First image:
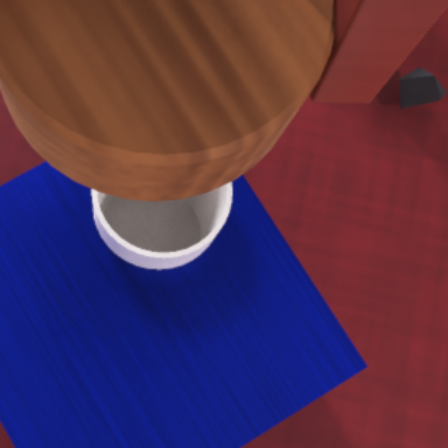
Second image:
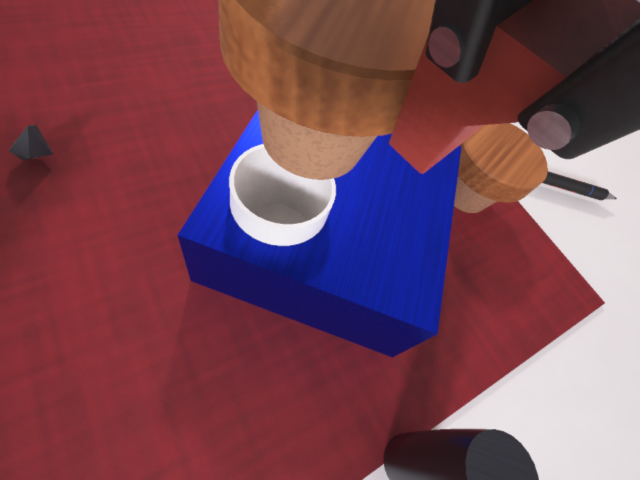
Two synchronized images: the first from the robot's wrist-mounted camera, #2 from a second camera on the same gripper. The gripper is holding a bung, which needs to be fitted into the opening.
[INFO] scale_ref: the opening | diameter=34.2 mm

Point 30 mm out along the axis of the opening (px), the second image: [297, 114]
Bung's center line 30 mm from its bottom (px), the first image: [153, 32]
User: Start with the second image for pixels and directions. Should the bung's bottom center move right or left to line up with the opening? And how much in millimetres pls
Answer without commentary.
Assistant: Left, 5.6 mm
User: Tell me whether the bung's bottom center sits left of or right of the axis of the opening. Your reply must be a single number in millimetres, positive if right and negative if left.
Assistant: 5.6
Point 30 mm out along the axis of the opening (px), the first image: [178, 129]
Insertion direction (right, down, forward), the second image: [-0.20, 0.48, 0.85]
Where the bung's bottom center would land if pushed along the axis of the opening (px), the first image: [133, 188]
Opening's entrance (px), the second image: [284, 182]
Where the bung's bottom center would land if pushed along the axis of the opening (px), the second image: [297, 197]
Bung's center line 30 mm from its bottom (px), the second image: [340, 33]
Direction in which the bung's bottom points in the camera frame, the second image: [-0.20, 0.49, 0.85]
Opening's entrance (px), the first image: [162, 189]
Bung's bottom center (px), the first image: [140, 136]
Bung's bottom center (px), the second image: [312, 140]
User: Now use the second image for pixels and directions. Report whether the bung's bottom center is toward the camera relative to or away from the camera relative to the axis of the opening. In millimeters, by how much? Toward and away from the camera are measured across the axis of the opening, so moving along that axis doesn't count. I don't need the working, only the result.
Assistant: Toward, 4.9 mm
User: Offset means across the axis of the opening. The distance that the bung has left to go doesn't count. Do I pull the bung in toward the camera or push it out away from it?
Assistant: Push it out away from the camera, 4.9 mm.
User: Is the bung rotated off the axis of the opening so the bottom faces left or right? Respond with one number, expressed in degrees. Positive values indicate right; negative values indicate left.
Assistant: 0
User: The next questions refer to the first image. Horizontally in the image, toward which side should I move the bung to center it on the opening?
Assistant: The right.
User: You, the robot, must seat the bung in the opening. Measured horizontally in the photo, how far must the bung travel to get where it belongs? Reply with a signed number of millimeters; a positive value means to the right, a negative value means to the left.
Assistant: +7.4 mm
